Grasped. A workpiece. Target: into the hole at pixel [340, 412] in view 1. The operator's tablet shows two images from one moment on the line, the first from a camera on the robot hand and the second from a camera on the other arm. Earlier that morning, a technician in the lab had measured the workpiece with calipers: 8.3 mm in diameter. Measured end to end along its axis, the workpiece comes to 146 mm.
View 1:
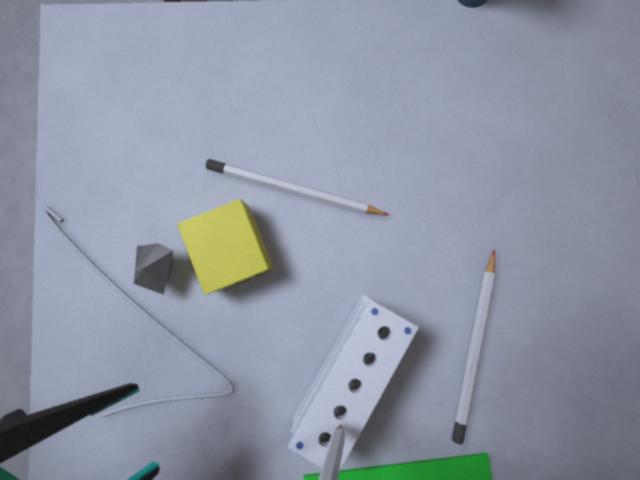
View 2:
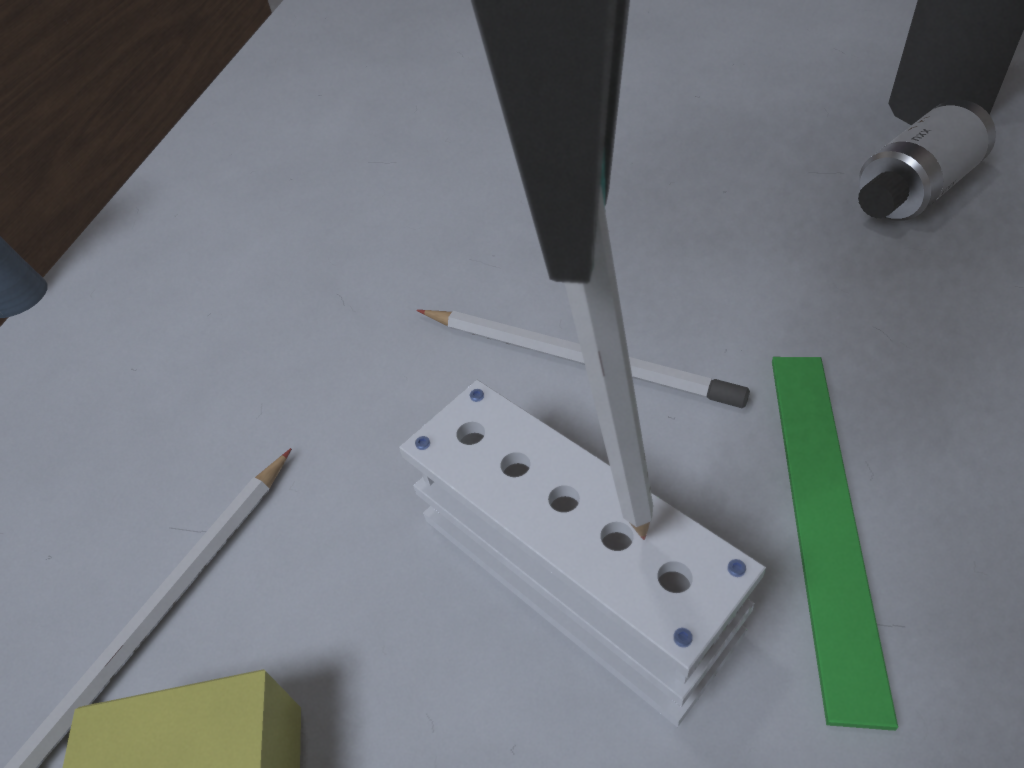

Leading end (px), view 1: (341, 424)
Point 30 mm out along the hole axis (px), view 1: (343, 434)
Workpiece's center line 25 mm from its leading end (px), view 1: (337, 439)
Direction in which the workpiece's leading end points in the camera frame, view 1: [0.13, 0.15, 0.98]
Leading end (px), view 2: (643, 538)
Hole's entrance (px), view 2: (616, 536)
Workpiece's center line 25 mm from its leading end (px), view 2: (635, 500)
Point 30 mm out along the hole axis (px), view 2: (616, 475)
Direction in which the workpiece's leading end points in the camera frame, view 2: [0.22, 0.54, 0.81]
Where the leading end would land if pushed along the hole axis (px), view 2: (643, 539)
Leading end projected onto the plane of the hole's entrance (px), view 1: (340, 424)
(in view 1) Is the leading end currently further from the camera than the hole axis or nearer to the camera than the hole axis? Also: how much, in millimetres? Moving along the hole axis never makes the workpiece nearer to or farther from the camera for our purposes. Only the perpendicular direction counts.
7.3 mm further
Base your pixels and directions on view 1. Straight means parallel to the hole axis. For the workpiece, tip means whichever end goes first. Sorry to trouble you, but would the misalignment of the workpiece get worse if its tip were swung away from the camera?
Yes
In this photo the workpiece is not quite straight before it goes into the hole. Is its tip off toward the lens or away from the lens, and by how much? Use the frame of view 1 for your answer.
Away from the lens, 6°
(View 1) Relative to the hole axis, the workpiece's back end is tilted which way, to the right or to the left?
Left
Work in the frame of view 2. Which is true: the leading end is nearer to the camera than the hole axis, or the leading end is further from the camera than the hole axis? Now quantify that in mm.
0.4 mm nearer
